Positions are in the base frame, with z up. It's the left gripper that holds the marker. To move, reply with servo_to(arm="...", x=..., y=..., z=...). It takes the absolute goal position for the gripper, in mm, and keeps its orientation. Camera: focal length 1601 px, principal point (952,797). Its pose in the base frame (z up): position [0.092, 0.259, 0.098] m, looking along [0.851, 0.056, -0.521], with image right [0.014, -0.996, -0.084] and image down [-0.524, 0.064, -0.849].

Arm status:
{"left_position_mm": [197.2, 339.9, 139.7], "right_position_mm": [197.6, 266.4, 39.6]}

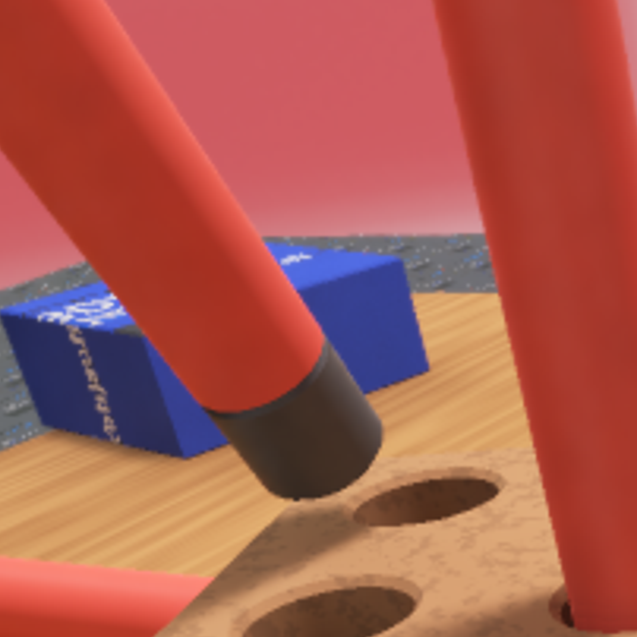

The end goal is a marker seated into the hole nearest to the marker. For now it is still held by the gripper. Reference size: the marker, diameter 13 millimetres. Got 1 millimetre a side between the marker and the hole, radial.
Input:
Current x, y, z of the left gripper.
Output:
[197.2, 339.9, 139.7]
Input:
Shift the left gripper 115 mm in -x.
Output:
servo_to(arm="left", x=82.2, y=339.9, z=139.7)
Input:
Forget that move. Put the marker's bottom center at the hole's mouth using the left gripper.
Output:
servo_to(arm="left", x=202.4, y=333.2, z=133.2)
